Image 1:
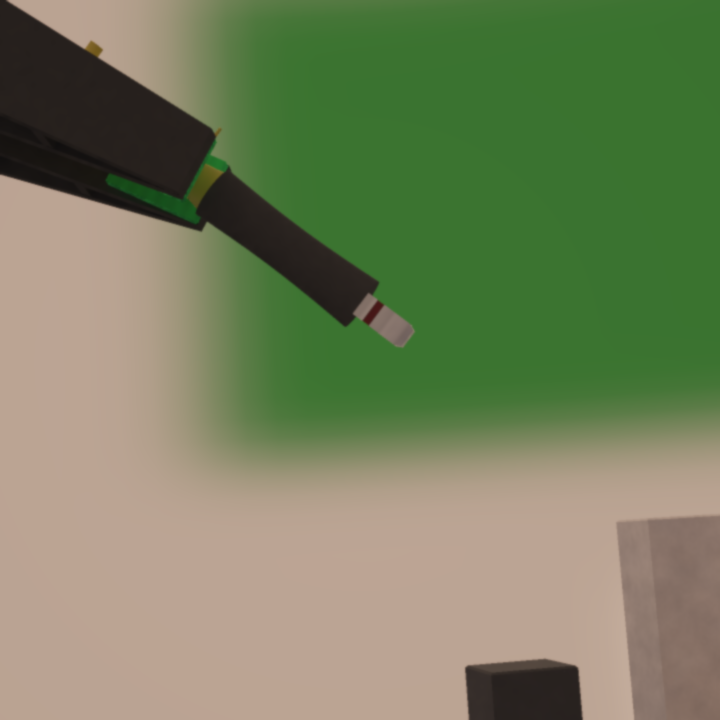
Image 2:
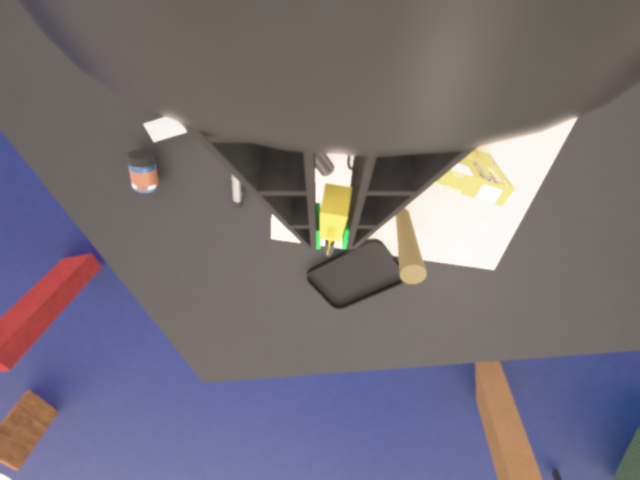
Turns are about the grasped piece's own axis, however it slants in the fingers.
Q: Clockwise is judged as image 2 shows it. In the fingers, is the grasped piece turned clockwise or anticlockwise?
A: Clockwise
